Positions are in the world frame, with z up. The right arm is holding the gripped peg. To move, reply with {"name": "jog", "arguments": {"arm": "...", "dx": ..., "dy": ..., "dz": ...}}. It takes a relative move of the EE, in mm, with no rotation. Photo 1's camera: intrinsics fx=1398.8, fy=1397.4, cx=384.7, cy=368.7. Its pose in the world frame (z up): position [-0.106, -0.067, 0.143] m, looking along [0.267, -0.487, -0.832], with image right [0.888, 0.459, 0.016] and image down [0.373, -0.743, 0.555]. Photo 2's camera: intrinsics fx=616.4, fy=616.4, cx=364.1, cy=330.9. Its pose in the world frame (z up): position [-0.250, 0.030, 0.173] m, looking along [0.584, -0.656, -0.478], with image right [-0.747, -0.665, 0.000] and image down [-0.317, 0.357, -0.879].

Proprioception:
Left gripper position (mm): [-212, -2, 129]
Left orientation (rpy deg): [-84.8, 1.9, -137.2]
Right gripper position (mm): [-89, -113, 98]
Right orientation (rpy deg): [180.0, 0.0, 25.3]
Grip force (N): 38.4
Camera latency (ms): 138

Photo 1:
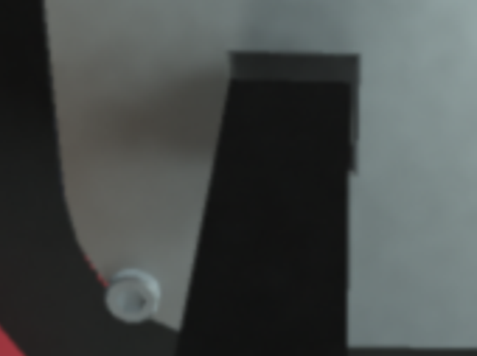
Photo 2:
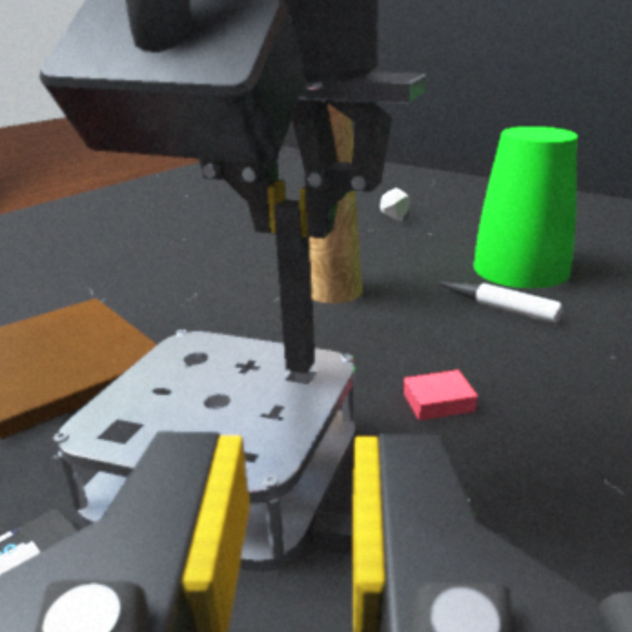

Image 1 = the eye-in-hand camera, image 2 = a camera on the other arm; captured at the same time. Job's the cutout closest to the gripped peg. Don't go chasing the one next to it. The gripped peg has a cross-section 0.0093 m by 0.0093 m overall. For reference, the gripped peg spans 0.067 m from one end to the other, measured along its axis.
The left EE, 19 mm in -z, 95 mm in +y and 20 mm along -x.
{"name": "jog", "arguments": {"arm": "left", "dx": -20, "dy": 95, "dz": -19}}
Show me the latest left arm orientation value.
[-84.8, 1.9, -137.2]
